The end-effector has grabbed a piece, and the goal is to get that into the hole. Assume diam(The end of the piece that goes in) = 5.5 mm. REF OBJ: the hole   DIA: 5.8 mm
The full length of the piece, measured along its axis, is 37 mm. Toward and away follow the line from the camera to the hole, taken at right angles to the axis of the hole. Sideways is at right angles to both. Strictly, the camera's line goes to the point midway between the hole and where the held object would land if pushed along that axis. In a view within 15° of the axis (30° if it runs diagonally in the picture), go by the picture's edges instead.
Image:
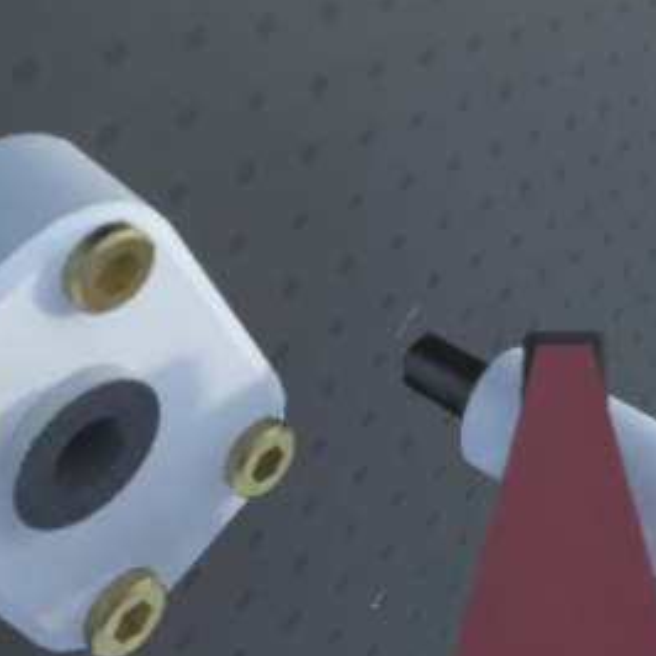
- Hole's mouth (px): [90, 453]
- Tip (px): [415, 356]
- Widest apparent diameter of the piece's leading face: 41 px
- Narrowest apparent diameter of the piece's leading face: 20 px
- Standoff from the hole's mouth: 0.3 mm
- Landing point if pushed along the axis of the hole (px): [413, 355]
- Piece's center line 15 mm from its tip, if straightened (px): [524, 438]

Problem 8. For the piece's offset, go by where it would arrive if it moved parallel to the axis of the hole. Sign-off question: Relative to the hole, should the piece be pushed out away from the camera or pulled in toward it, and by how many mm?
In toward the camera, 28.8 mm

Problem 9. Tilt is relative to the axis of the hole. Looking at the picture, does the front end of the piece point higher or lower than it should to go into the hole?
lower

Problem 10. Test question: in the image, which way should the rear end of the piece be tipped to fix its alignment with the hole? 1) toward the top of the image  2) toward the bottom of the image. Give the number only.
2
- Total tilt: 5°
